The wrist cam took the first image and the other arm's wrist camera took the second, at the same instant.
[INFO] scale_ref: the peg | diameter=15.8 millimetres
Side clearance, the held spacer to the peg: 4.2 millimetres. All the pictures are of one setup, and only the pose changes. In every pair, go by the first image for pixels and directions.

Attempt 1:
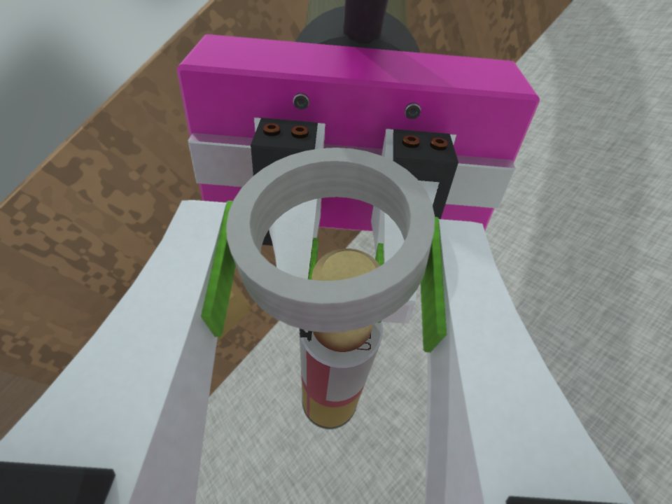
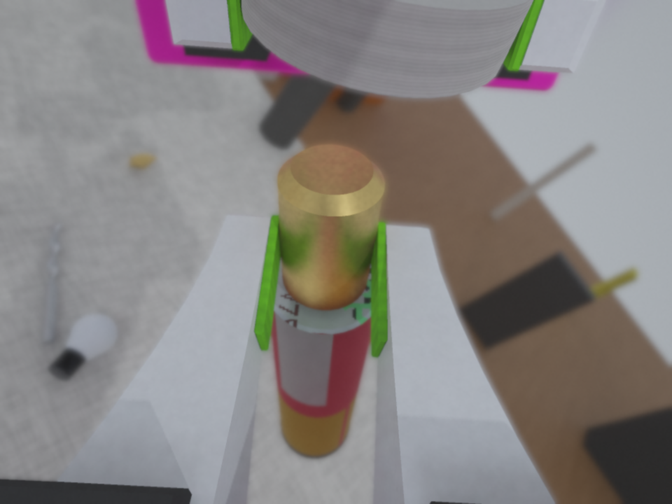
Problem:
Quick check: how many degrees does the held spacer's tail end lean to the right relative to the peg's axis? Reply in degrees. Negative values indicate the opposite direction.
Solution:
-6
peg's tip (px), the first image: (349, 274)
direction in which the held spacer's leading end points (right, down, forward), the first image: [0.04, 0.61, 0.79]
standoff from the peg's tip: 17.1 mm

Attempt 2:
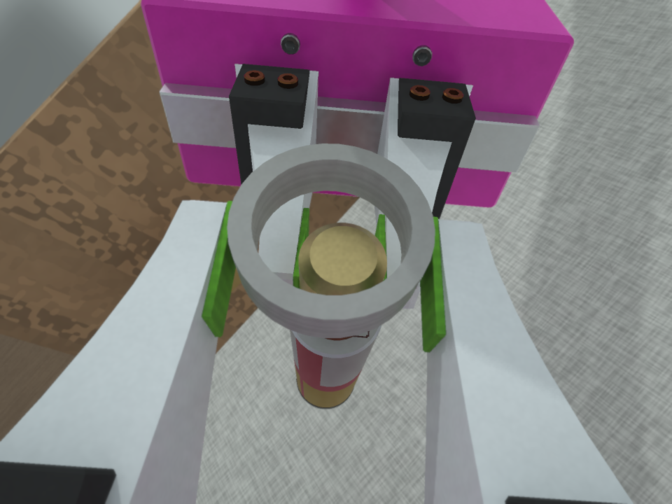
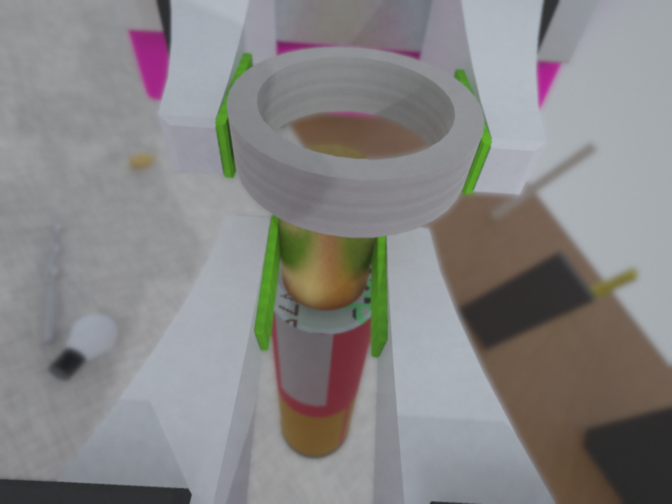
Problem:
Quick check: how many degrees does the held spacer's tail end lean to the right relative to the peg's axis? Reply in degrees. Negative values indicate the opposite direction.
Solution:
0
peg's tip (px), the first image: (343, 254)
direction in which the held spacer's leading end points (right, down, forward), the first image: [-0.06, 0.48, 0.88]
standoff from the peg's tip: 1.9 mm

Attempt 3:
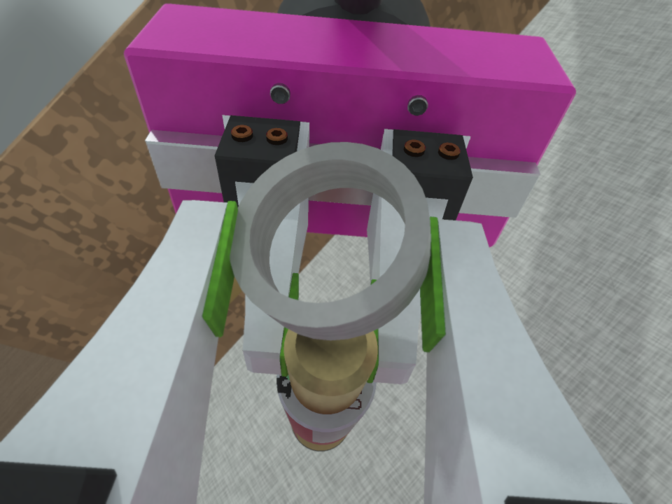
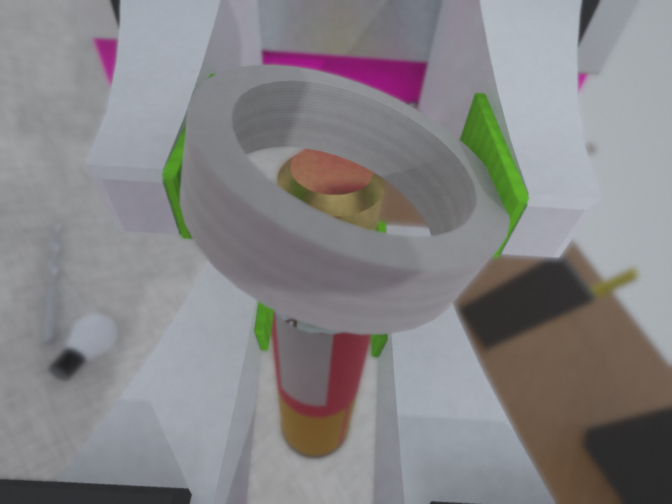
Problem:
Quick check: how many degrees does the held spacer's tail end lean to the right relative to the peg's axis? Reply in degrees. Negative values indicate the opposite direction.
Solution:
-15
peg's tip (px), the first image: (331, 343)
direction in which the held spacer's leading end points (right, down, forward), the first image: [0.22, 0.40, 0.89]
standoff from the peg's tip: 5.2 mm

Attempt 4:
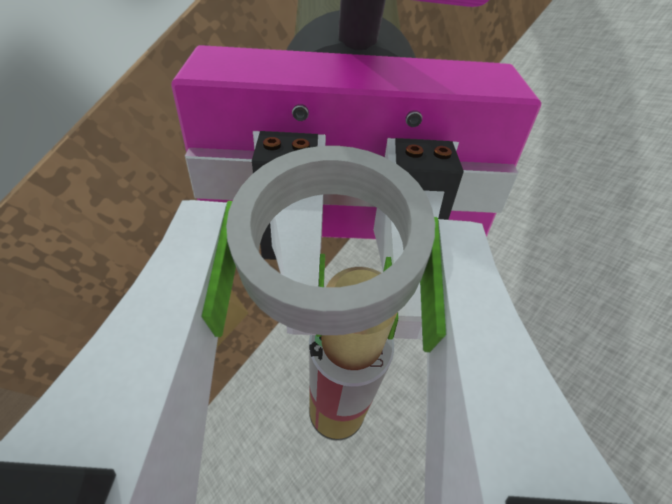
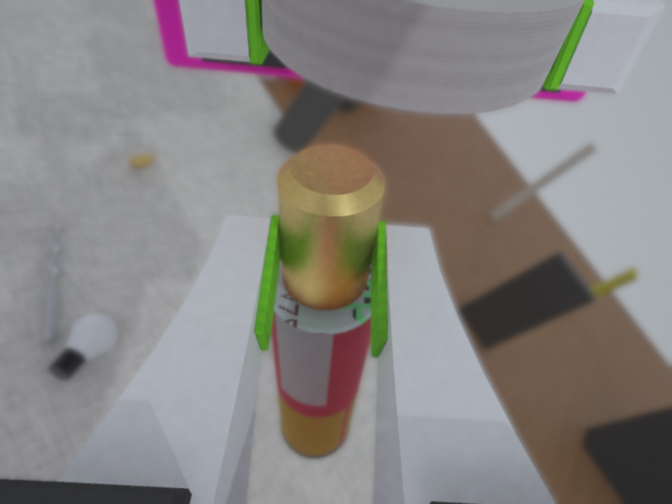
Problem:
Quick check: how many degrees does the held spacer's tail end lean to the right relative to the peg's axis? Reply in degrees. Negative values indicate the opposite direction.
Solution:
-3
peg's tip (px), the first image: (362, 294)
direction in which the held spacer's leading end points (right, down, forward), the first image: [0.00, 0.55, 0.83]
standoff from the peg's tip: 17.3 mm

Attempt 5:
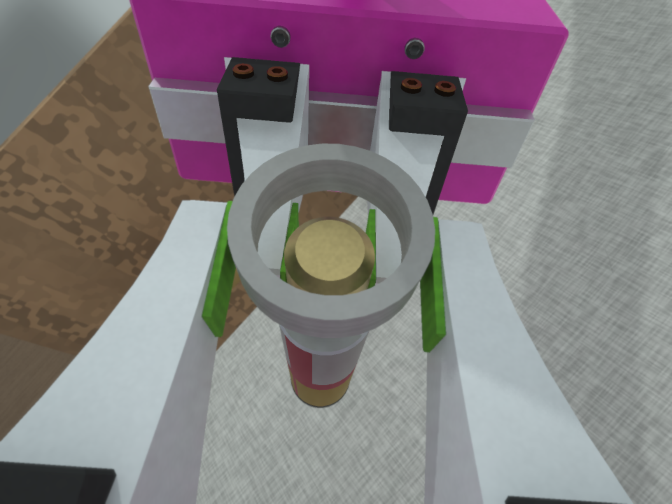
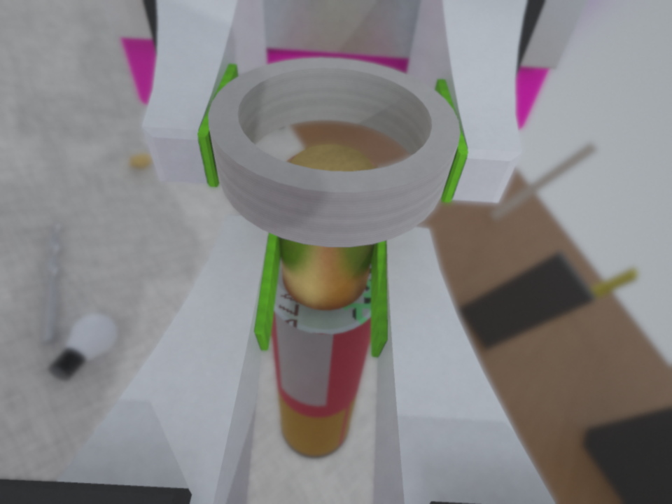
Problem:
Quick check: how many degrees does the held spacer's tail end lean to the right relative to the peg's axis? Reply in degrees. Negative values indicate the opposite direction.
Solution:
0
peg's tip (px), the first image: (330, 249)
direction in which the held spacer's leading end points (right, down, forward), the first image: [-0.05, 0.48, 0.88]
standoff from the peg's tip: 0.1 mm
